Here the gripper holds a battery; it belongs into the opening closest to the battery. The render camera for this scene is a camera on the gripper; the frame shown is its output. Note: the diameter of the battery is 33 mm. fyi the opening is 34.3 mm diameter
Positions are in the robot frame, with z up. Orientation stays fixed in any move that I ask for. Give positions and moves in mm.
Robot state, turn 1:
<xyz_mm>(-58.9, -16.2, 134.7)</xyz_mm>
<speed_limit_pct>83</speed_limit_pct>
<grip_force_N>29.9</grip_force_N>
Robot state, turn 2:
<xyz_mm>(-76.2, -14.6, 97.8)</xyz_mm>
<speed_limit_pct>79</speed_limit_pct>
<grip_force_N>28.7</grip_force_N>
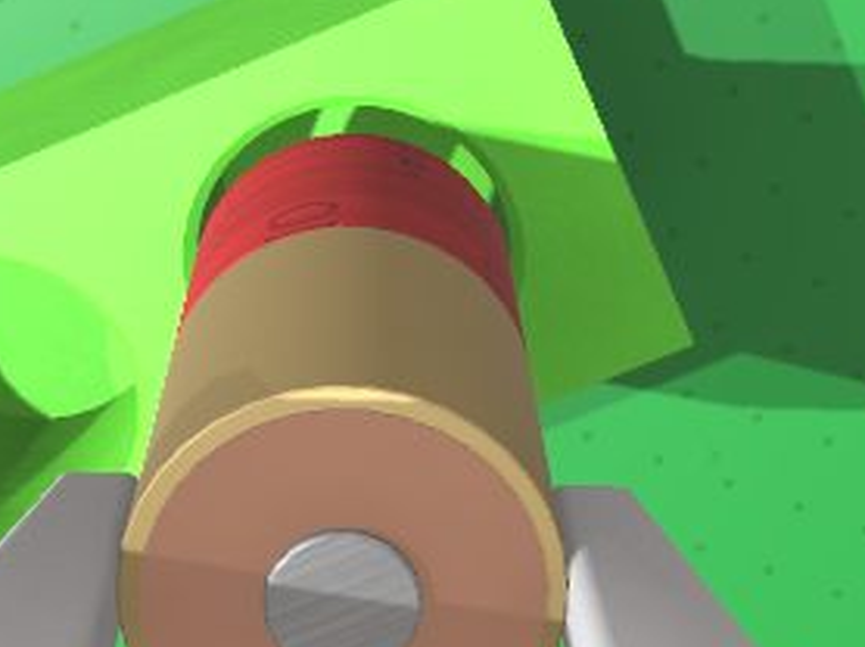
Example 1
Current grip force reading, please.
28.7 N
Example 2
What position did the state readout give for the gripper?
(-76.2, -14.6, 97.8)
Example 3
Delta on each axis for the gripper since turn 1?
(-17.3, 1.6, -36.9)
